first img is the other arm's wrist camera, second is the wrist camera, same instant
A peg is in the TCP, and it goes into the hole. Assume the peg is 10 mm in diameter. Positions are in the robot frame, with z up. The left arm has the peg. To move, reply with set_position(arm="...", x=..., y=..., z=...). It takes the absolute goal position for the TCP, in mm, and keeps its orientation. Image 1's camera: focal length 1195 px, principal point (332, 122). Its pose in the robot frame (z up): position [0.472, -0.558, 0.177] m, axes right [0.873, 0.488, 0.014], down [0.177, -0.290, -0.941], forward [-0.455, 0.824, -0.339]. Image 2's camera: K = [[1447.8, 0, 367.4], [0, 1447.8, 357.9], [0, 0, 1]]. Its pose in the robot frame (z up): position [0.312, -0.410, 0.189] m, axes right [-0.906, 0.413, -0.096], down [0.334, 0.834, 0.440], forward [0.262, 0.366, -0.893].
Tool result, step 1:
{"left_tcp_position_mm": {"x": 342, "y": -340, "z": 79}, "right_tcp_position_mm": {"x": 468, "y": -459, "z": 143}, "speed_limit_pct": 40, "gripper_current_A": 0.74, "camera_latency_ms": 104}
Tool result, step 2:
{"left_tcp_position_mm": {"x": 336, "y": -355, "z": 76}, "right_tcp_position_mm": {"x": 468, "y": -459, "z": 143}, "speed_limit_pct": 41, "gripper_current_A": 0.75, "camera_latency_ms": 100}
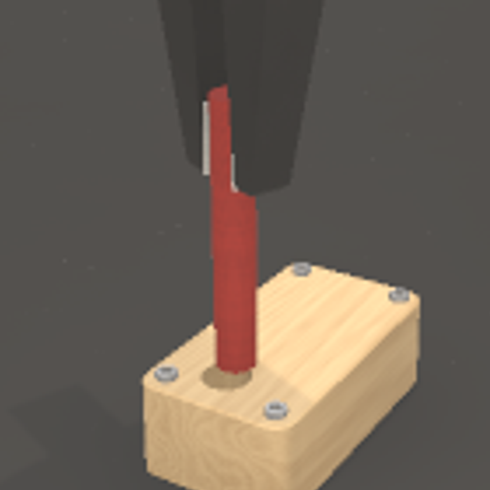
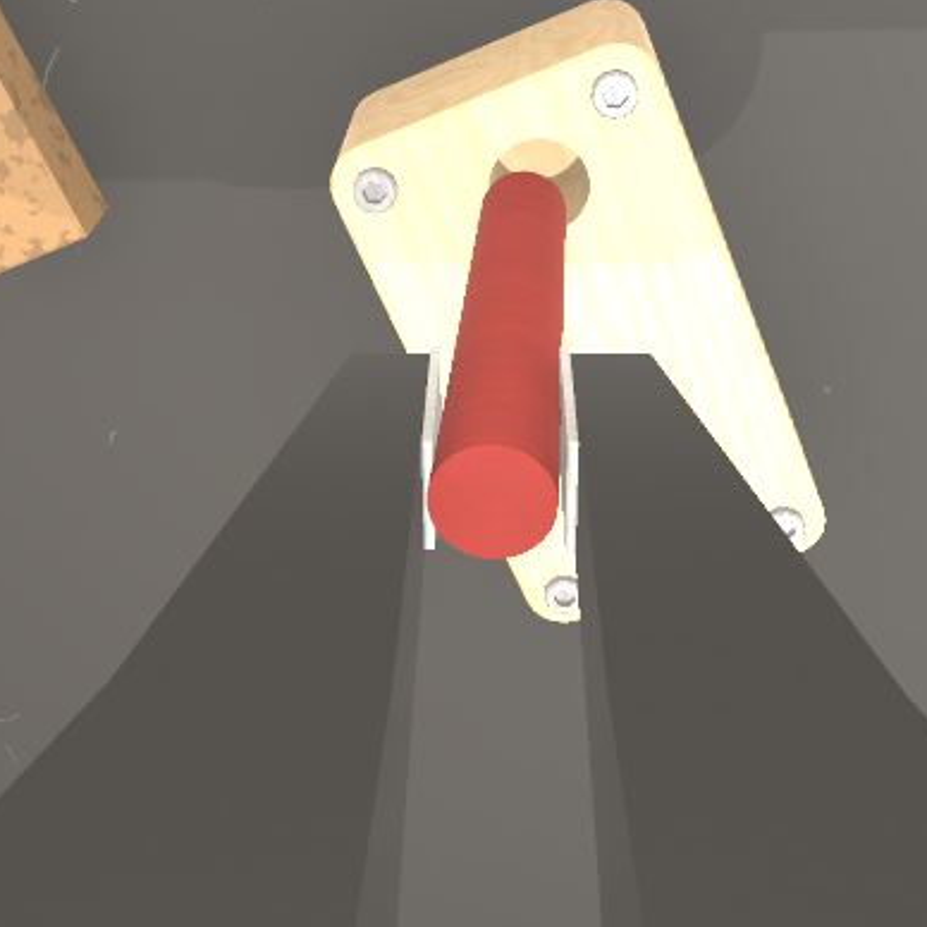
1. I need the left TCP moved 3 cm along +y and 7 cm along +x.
set_position(arm="left", x=406, y=-325, z=76)
